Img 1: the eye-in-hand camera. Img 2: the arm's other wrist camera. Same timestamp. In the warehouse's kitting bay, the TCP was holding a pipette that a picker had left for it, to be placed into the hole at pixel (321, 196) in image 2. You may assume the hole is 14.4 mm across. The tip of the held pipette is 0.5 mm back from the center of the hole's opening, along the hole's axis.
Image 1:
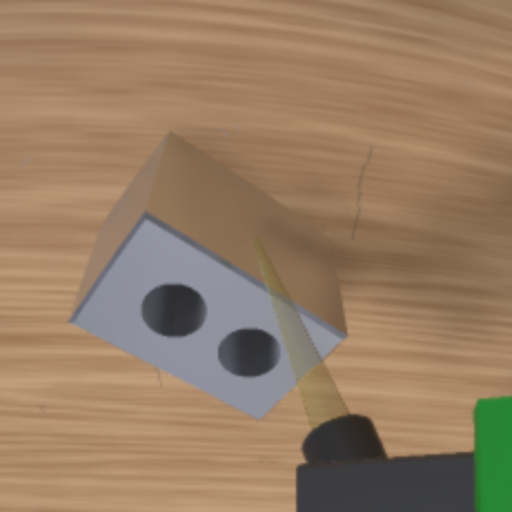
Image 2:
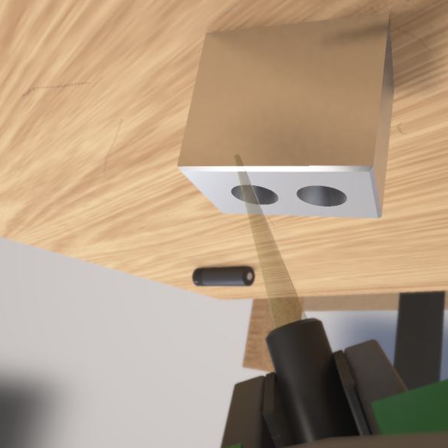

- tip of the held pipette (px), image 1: [255, 239]
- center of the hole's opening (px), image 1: [249, 353]
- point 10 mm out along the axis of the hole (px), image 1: [249, 382]
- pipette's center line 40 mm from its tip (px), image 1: [325, 409]
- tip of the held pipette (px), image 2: [236, 156]
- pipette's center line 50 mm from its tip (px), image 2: [300, 351]
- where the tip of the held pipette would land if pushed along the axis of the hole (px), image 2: [237, 154]
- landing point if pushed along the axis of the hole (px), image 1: [255, 238]
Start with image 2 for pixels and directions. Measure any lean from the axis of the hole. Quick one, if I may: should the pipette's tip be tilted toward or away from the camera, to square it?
Toward
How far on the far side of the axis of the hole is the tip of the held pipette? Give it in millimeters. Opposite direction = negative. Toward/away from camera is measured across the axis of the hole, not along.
-17.8
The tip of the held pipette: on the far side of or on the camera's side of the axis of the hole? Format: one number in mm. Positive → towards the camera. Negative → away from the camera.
17.8
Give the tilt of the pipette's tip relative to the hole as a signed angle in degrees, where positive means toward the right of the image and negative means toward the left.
-26°
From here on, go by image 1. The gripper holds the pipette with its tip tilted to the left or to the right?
The tip is tilted to the left.
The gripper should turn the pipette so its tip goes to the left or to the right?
So the tip goes to the right.
